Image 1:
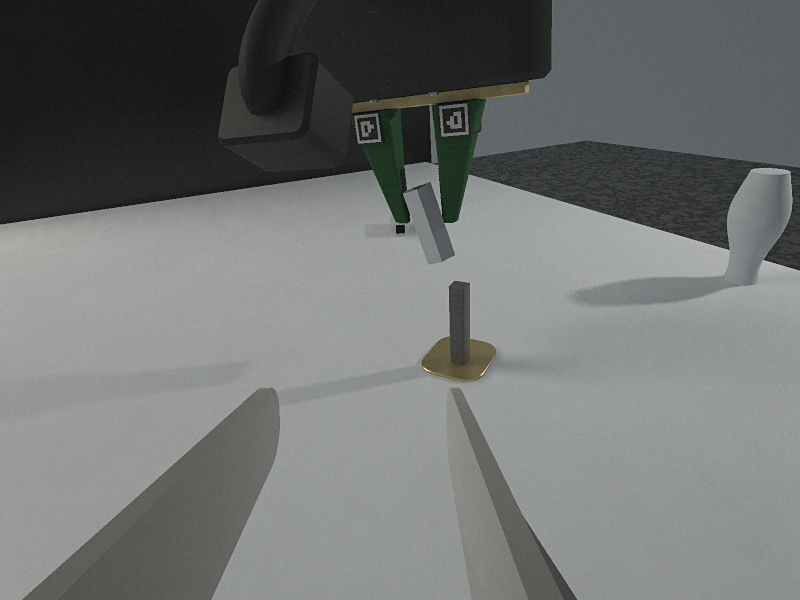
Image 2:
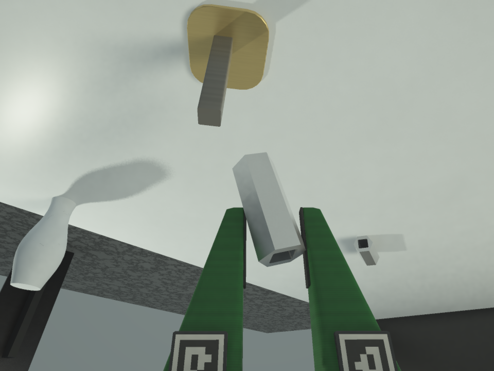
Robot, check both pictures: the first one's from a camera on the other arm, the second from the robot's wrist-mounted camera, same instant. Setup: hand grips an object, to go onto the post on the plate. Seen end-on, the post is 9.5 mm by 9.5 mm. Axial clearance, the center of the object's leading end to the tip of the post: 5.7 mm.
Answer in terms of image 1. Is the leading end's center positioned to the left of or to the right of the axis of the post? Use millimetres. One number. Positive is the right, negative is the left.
-10.2

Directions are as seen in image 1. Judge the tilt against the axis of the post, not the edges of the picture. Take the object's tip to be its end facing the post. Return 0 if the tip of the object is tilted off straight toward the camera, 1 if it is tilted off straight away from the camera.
0

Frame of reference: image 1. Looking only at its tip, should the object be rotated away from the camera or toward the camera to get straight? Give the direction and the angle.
Away from the camera, 6°

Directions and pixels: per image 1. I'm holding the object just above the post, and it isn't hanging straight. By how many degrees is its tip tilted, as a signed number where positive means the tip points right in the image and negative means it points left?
17°

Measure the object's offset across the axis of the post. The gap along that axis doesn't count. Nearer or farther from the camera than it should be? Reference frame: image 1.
farther
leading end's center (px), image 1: x=441, y=258
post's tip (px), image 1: x=459, y=284
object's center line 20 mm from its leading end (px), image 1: x=430, y=227
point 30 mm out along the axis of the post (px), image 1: x=458, y=234
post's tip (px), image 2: x=209, y=117
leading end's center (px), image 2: x=253, y=165
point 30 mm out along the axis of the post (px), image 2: x=197, y=177
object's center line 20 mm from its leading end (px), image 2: x=265, y=201
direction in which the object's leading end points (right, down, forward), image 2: [-0.25, -0.81, 0.53]
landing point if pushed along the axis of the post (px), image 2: x=253, y=155
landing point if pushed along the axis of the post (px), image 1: x=441, y=266
